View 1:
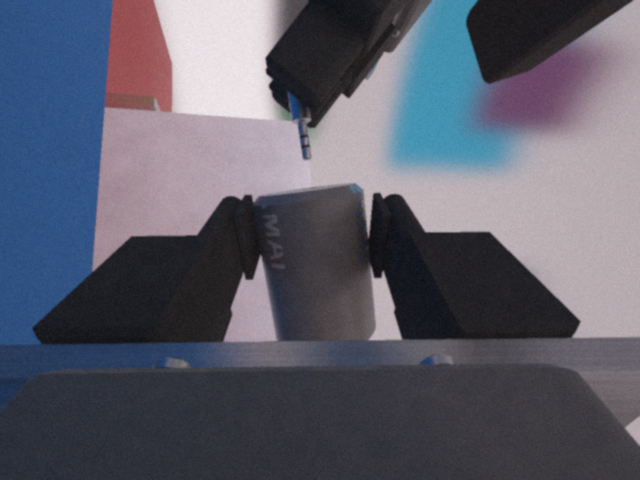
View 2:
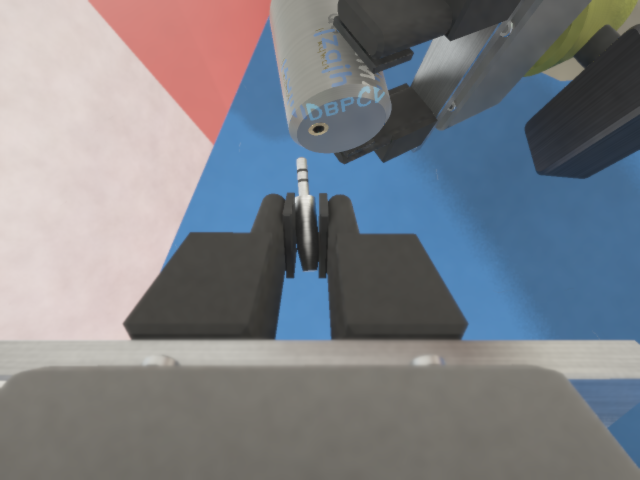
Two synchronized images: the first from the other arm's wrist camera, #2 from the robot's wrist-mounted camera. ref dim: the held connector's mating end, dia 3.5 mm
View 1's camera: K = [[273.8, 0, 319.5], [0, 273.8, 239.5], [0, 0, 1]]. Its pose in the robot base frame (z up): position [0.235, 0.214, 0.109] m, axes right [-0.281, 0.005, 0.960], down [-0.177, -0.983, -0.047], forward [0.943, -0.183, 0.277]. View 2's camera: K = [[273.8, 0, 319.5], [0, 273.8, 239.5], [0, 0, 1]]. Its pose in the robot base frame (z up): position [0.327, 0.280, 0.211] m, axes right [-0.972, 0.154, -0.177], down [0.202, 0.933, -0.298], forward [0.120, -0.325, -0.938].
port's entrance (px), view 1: (311, 187)
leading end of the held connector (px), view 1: (307, 159)
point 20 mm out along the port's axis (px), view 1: (303, 128)
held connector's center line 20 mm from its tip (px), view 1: (298, 104)
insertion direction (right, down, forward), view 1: [0.13, 0.97, 0.22]
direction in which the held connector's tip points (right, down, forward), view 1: [0.15, 0.98, 0.13]
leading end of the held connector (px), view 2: (301, 158)
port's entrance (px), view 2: (318, 129)
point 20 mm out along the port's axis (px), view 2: (329, 183)
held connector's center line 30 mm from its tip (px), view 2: (308, 247)
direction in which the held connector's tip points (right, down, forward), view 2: [-0.08, -0.98, 0.18]
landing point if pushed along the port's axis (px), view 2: (296, 131)
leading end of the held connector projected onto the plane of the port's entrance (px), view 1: (311, 187)
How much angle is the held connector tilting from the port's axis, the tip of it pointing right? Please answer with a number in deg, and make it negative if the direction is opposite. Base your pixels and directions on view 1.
1
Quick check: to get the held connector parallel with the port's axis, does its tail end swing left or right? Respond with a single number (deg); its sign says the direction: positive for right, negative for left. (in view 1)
1
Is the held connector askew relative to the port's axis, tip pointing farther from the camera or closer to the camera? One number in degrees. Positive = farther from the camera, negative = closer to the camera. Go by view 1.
-5
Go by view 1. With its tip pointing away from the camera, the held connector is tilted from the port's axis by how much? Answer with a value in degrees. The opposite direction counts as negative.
-5
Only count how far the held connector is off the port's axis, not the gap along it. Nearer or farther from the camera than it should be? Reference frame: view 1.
farther
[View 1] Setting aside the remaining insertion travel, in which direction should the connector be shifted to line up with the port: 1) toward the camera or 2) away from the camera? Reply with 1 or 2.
1
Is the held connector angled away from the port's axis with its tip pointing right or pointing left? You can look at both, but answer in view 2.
right
